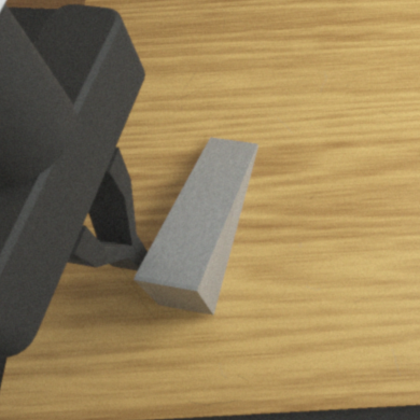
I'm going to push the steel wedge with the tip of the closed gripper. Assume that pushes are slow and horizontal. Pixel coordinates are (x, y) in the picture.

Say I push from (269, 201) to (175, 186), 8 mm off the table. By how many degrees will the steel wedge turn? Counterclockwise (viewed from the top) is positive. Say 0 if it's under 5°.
49
